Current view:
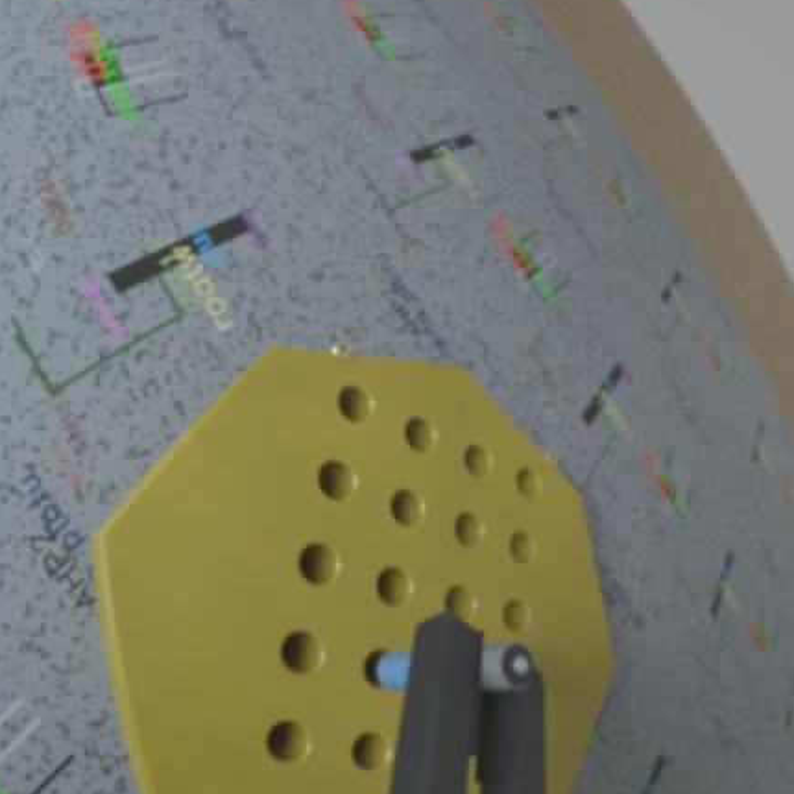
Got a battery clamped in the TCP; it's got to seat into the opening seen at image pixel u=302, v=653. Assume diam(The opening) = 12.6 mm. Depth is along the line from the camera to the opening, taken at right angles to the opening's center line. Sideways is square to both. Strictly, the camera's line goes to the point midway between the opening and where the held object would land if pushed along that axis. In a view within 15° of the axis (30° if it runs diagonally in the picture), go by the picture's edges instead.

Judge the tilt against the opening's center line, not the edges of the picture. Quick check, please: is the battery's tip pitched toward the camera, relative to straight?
Yes

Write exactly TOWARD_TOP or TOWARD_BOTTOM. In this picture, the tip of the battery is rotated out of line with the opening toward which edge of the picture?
TOWARD_BOTTOM

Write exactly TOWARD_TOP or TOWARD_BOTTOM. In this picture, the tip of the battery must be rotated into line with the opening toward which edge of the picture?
TOWARD_TOP

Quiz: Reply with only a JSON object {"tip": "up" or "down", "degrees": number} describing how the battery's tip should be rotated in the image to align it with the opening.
{"tip": "up", "degrees": 6}

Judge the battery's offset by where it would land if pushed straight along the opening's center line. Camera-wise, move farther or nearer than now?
Nearer

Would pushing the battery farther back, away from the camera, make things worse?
Yes

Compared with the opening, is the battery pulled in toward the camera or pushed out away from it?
Pushed out
